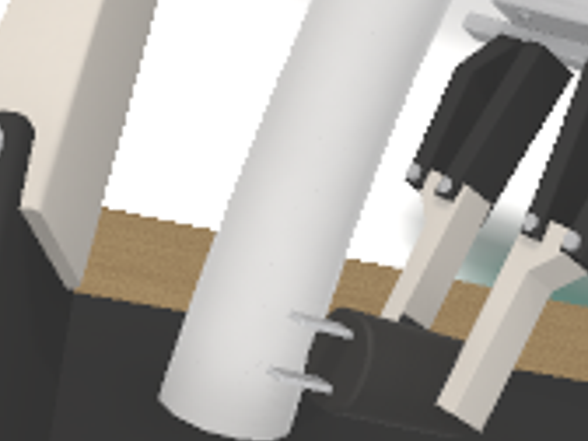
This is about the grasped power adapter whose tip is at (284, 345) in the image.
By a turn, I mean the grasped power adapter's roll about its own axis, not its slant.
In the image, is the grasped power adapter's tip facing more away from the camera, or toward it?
toward
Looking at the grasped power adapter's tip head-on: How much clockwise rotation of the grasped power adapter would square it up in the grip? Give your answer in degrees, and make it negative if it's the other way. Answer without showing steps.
0.2
